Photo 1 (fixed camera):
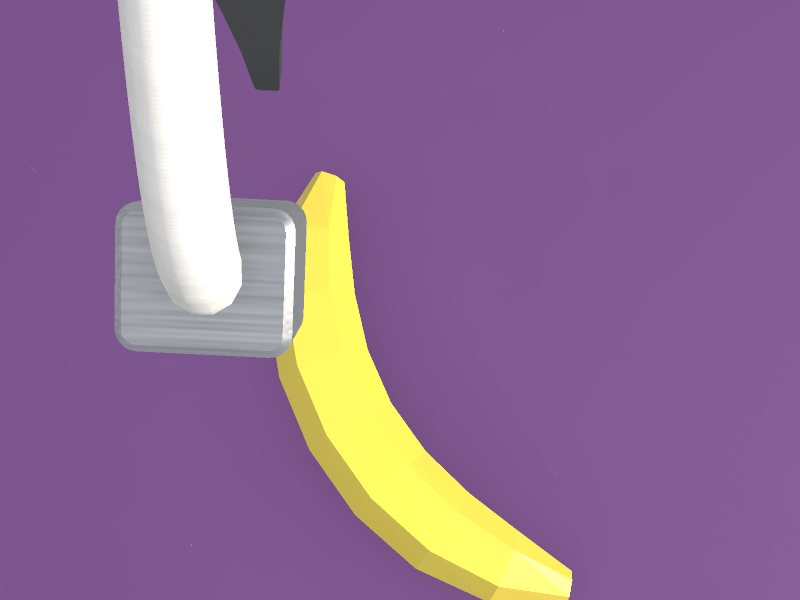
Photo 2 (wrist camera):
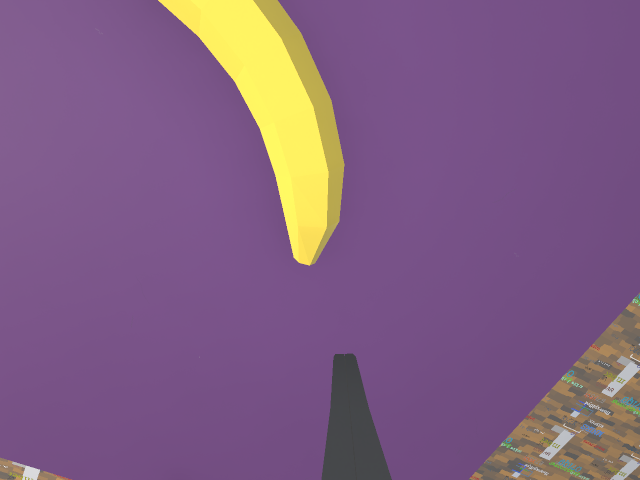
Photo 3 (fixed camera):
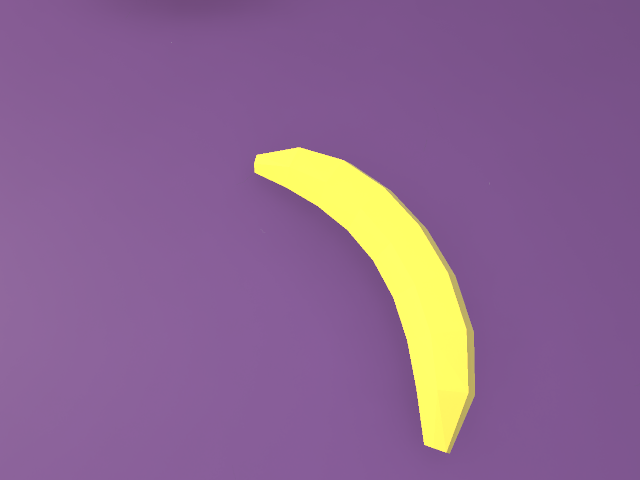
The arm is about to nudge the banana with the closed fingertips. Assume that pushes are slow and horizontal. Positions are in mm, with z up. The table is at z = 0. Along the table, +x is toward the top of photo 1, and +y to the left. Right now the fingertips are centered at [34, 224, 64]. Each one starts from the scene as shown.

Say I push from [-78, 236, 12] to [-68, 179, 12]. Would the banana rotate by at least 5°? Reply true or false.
true

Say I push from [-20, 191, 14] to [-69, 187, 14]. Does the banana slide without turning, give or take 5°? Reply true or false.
true

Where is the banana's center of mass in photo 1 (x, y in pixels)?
[373, 413]

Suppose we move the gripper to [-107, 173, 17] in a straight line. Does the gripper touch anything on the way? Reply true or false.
true

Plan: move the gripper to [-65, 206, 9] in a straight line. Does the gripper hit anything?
Yes
